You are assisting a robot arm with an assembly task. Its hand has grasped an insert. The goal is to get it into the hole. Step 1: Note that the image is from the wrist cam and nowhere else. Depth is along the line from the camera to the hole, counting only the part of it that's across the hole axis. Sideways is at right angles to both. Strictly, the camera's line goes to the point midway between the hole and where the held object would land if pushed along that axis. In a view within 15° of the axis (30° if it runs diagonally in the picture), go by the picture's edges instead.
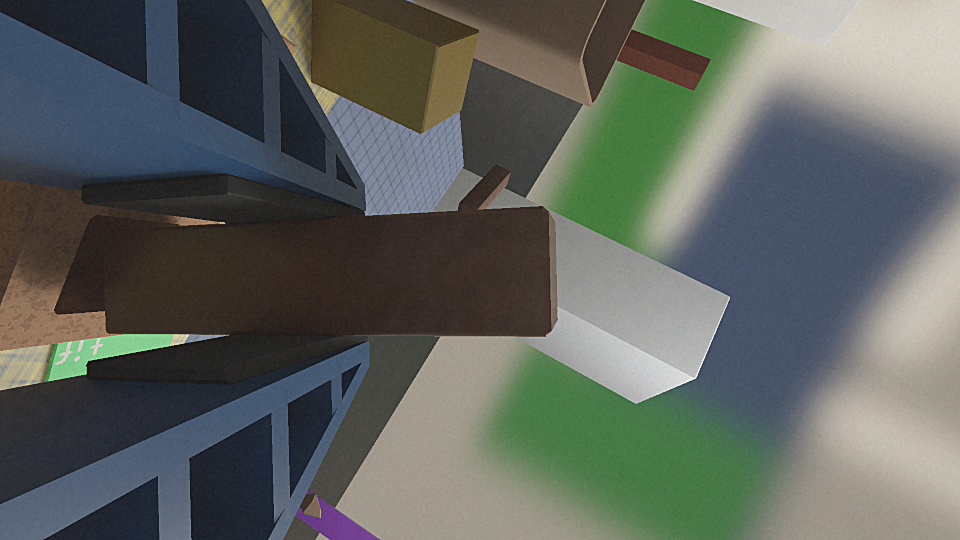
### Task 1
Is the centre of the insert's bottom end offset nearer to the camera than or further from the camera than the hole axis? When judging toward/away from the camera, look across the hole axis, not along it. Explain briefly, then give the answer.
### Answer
Tip at [146, 281], hole at [123, 266]
Gap along the axis ≈ 3.7 mm
Pushed straight in, it lands at [130, 270]
Its miss has a component of 8.2 px further from the camera
Scale that way ≈ 4.64 px/mm
Offset = 8.2 / 4.64 = 1.8 mm
=> Further
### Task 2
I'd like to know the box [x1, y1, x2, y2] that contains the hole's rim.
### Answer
[51, 214, 183, 315]
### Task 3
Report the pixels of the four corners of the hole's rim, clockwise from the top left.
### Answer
[91, 214], [183, 224], [148, 307], [51, 315]
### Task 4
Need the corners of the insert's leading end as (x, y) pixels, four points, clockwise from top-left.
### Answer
[103, 234], [179, 239], [182, 320], [106, 329]
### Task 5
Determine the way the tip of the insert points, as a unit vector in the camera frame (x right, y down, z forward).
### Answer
[-0.97, 0.02, 0.23]
